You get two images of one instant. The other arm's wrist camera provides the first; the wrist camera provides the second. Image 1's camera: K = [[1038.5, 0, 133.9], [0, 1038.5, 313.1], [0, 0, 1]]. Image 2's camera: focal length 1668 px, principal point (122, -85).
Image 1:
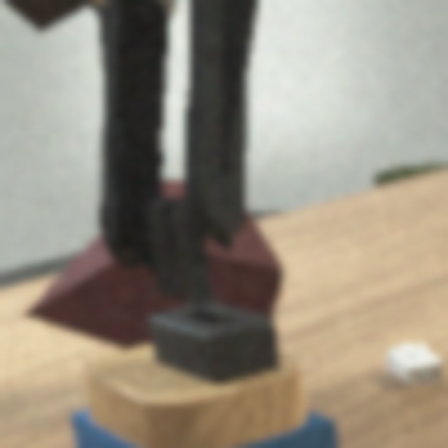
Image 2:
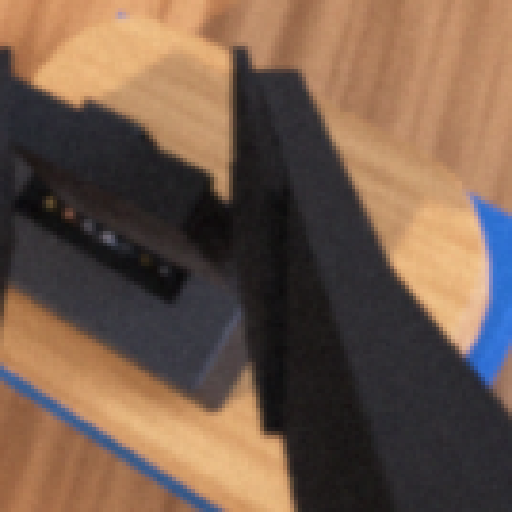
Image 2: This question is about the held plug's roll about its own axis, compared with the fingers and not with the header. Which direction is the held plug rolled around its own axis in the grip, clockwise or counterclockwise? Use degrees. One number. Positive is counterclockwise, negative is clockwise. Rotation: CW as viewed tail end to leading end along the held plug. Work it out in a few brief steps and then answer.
Across its leading end, its midline runs from (150, 250) to (175, 207)
Square in the fingers, that would run from (163, 253) to (162, 204)
So it's rolled about 31° clockwise
=> -31
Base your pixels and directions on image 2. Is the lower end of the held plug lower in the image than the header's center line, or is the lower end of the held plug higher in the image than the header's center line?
Lower
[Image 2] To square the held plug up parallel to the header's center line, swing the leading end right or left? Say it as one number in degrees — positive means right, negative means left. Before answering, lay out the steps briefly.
Leading end at (162, 228)
20 mm back along its center line: (107, 165)
If it were straight, that would be at (113, 168)
The difference has a component of 6.5 px left
At about 10.66 px/mm, that's 6.5 / 10.66 = 0.6 mm
Its tail end leans asin(0.6 / 20) = 2° that way, so its leading end points right
=> -2
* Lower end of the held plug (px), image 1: (183, 296)
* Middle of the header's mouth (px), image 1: (209, 317)
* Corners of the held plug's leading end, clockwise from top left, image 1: (155, 293), (172, 289), (212, 300), (195, 305)
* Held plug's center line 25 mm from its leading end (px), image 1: (172, 200)
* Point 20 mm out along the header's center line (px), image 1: (199, 239)
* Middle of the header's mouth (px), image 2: (103, 232)
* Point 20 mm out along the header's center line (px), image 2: (49, 174)
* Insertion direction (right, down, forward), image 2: [0.25, 0.43, 0.87]
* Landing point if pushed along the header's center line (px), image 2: (173, 242)
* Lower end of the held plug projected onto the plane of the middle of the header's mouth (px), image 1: (186, 315)
